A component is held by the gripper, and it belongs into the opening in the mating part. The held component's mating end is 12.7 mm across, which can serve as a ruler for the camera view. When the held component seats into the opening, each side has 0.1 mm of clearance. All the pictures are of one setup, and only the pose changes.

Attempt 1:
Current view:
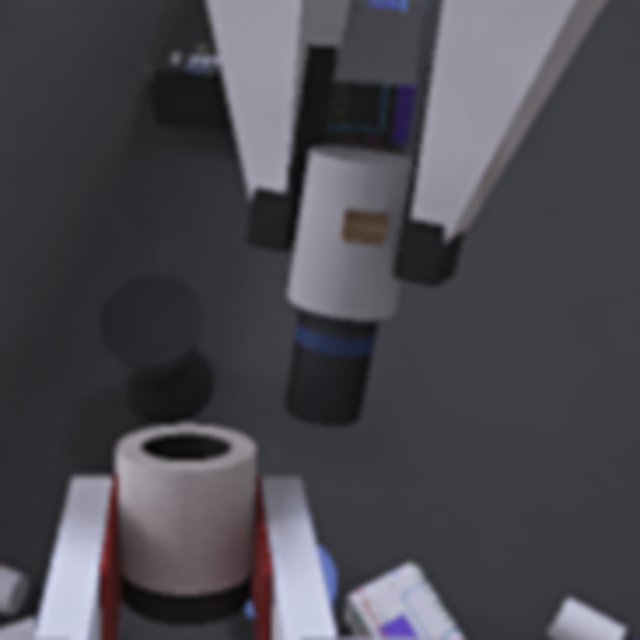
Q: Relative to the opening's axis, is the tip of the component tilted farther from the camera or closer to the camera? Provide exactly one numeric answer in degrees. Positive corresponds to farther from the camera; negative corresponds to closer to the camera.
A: +4
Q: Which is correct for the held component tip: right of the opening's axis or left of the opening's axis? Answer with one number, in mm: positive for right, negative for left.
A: +21
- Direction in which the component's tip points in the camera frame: [-0.11, 0.91, 0.40]

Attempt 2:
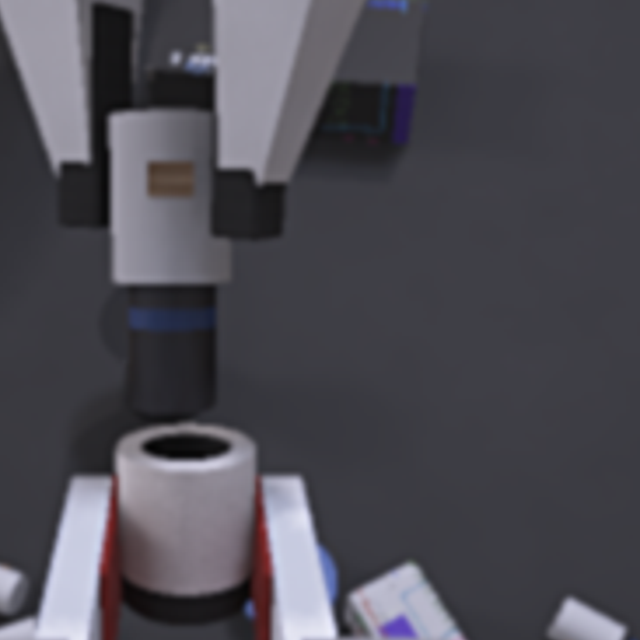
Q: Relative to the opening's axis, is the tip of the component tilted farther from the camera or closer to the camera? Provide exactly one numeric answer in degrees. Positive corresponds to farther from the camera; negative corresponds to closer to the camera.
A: -7
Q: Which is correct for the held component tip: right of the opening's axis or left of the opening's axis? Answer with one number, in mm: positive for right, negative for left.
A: -2
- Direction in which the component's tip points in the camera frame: [0.01, 0.98, 0.22]

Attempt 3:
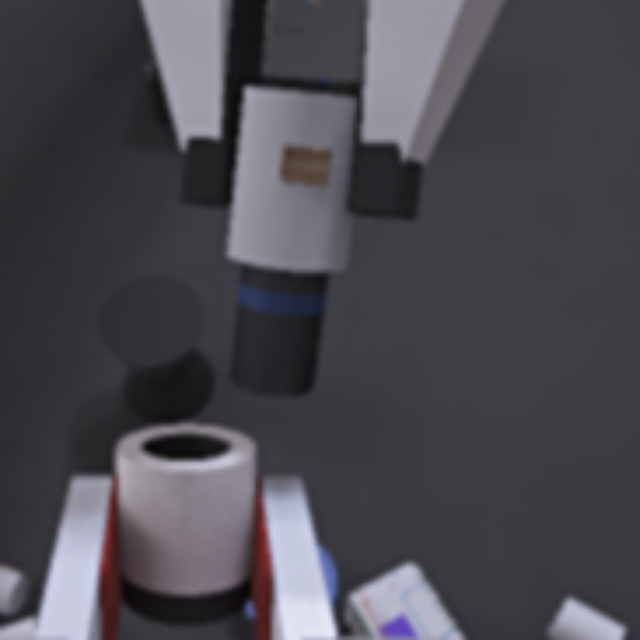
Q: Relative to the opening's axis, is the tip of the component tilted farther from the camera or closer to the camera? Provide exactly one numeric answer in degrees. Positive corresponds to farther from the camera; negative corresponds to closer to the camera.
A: 0
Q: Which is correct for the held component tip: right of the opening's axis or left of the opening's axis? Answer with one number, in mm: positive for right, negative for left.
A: +13
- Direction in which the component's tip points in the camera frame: [-0.09, 0.94, 0.34]

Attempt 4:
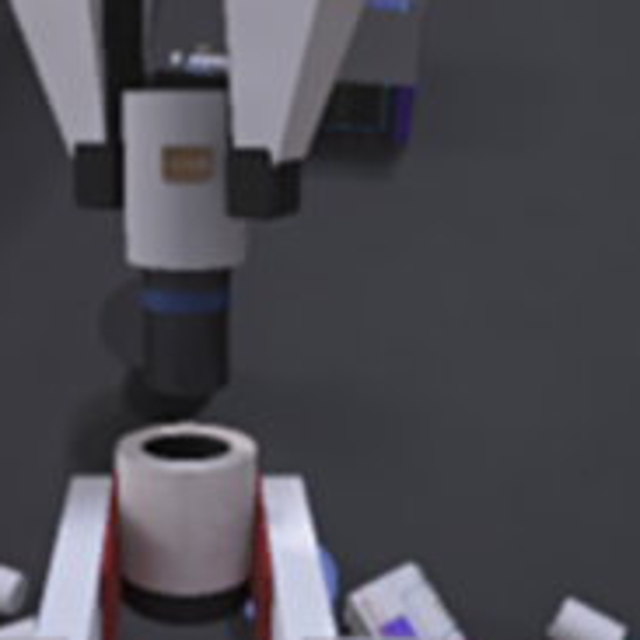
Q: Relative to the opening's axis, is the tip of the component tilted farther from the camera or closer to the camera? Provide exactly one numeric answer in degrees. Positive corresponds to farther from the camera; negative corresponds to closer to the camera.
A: 0
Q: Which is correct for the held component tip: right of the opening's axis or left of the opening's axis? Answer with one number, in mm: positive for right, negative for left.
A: 0
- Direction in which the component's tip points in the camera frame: [0.00, 0.94, 0.33]
